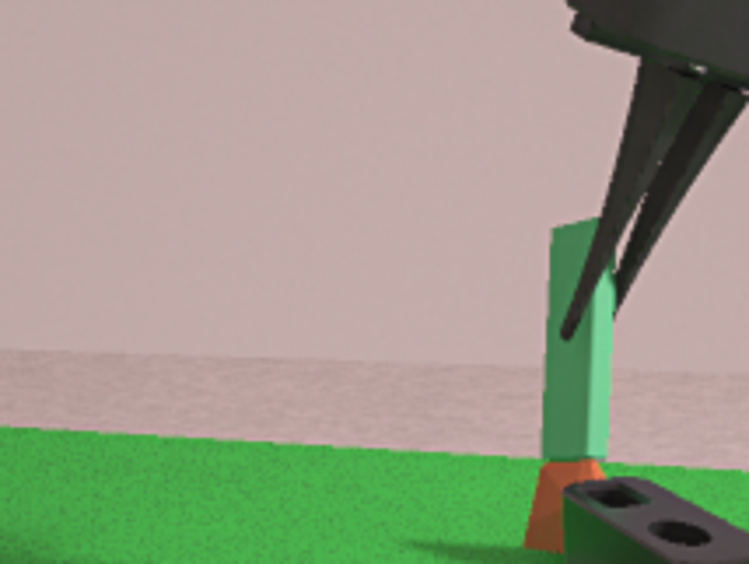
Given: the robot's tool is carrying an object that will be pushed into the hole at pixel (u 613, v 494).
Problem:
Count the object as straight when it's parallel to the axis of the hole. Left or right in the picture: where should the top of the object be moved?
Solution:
Left

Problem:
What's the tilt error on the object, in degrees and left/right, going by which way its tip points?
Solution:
5° left

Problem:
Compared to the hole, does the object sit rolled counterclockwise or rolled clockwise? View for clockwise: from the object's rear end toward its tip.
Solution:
counterclockwise

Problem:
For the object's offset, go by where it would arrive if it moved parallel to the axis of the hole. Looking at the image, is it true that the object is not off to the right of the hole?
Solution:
Yes

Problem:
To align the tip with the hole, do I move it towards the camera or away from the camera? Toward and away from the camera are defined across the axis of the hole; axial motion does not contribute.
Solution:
towards

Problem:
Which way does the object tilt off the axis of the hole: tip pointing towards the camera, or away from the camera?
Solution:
towards

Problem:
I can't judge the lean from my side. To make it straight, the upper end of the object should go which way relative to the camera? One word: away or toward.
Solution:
toward
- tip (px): (573,460)
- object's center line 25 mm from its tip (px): (576,389)
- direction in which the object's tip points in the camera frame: [-0.05, 0.99, -0.14]
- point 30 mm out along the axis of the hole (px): (610,405)
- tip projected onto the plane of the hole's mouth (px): (573,473)
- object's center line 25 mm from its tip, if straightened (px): (570,390)
